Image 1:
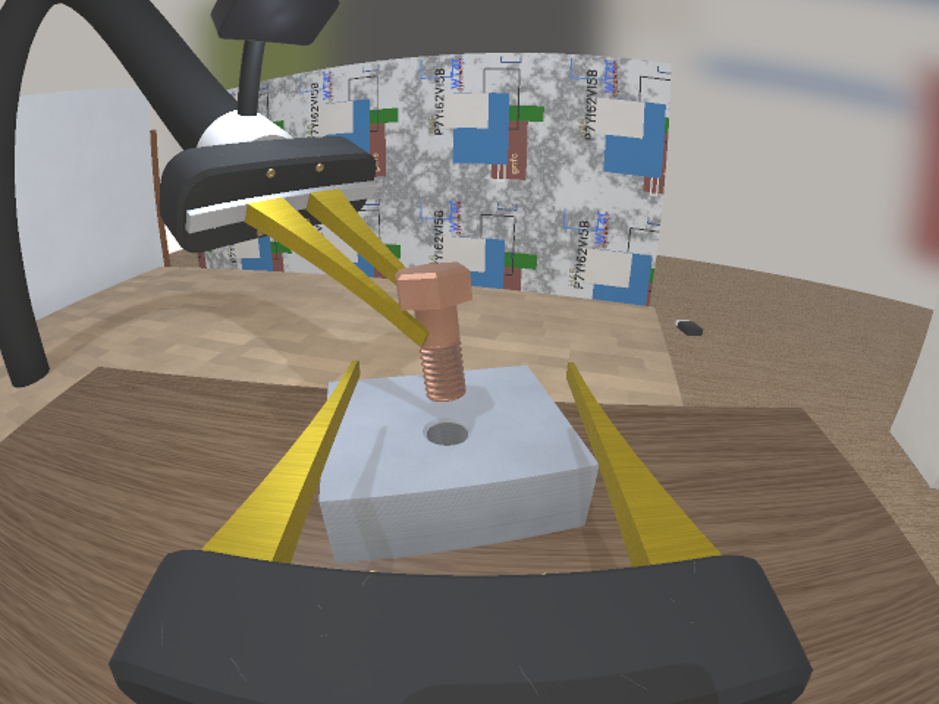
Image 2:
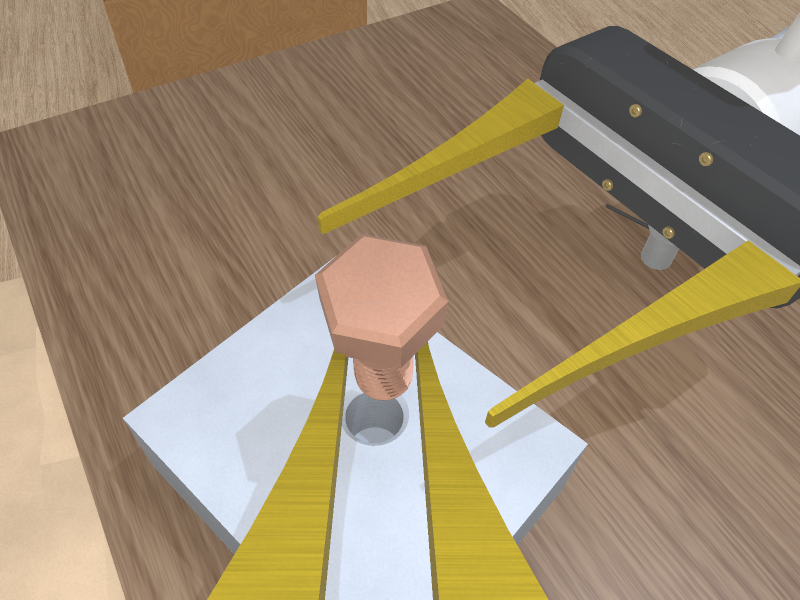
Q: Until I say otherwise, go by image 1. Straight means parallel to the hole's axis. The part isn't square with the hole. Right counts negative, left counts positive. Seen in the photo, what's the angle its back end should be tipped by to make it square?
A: -6°
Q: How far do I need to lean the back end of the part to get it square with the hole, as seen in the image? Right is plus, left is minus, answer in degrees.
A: 6°
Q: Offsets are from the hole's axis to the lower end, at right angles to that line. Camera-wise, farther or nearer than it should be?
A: Nearer
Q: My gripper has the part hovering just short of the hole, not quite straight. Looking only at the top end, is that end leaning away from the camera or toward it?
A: Away from the camera.
